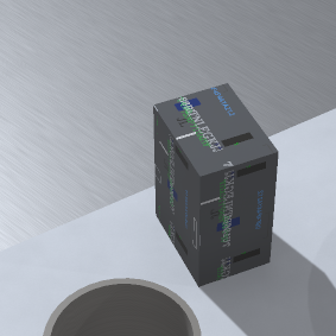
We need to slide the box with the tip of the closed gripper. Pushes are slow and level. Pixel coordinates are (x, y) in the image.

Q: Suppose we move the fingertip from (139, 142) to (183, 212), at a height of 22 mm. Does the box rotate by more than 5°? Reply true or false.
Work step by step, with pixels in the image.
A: In the image, it goes mostly down.
The center of mass is at (213, 185). Projected to the push's height, it's at (212, 213).
The push's line passes left of the center of mass.
Pushing down, left of the center of mass, turns it counterclockwise.
Answer: true
